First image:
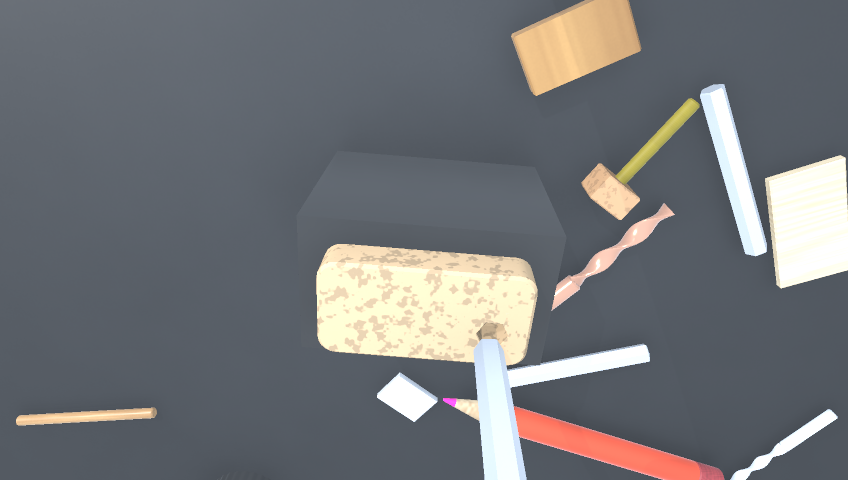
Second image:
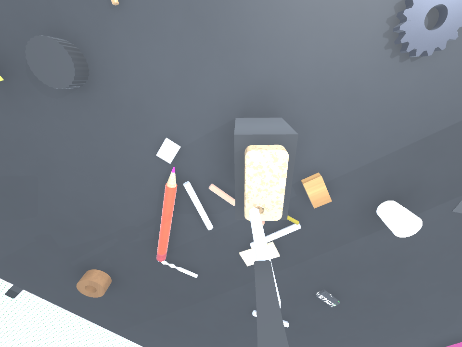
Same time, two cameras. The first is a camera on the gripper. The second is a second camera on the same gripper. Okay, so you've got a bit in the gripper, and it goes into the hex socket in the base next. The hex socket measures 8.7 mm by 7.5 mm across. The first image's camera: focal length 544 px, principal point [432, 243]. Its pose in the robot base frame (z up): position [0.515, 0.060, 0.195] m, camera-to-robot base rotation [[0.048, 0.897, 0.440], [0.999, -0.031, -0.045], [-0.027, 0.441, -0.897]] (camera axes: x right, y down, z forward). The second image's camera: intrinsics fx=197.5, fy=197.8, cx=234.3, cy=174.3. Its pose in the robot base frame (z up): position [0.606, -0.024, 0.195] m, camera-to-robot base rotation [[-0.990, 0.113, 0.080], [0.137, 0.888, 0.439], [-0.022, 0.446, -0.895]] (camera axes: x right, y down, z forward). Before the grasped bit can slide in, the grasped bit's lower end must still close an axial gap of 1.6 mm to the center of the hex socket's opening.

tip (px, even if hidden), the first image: [488, 349]
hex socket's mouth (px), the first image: [492, 335]
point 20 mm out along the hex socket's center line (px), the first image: [498, 384]
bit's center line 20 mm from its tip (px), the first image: [494, 396]
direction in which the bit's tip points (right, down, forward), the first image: [0.02, -0.39, 0.92]
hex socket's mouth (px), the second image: [258, 210]
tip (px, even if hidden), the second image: [253, 211]
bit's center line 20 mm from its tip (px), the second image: [257, 229]
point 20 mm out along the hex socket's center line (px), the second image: [260, 229]
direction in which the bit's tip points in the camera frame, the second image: [-0.04, -0.45, 0.89]
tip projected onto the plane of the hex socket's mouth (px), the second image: [253, 210]
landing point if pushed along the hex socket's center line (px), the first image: [487, 345]
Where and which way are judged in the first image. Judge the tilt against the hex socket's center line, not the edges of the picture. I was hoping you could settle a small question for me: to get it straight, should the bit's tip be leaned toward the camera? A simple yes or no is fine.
Yes
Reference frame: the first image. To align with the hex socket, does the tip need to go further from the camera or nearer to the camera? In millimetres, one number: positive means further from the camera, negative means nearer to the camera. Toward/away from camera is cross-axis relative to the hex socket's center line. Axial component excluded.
-3.3
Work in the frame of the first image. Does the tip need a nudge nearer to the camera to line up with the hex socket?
yes
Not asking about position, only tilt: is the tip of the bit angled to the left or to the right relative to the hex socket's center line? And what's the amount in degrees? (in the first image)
0.9 degrees left
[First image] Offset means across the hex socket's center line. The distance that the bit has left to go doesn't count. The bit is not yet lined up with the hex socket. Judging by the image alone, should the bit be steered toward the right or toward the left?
Toward the right
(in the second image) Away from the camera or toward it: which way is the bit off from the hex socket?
toward
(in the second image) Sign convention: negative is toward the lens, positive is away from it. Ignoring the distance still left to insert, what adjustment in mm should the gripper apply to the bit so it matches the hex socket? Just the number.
1.2
